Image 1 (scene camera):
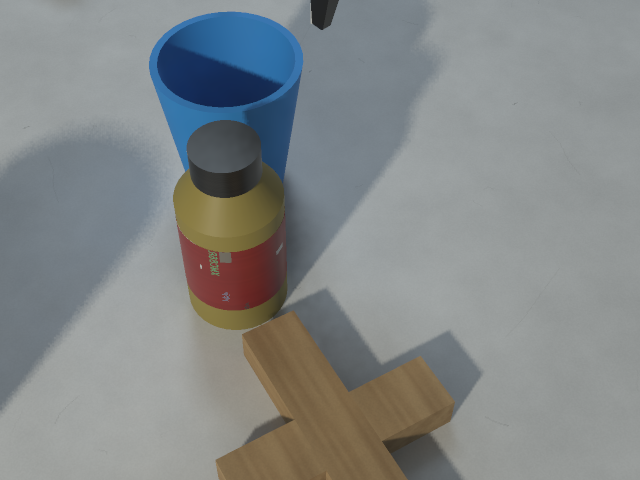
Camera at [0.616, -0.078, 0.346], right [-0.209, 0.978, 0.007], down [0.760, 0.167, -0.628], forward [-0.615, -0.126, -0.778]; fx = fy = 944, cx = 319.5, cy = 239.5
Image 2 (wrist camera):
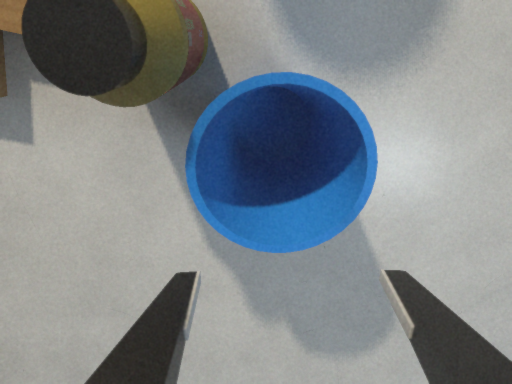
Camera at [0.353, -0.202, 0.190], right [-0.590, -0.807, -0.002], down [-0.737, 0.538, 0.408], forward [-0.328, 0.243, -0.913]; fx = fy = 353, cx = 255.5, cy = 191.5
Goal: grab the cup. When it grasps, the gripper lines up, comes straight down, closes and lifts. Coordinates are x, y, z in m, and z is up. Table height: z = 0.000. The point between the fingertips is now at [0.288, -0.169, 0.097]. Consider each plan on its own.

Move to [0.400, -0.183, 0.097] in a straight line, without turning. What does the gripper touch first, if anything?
Nothing

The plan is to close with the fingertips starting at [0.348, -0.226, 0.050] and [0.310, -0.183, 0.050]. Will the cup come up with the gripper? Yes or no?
Yes

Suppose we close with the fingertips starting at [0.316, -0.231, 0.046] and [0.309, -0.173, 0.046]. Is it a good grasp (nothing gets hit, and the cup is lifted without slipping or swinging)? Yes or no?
Yes

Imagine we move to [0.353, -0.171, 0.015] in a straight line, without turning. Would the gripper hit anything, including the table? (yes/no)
yes

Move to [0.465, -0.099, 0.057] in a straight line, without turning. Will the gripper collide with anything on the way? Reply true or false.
true

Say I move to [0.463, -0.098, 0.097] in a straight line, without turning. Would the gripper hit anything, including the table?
No
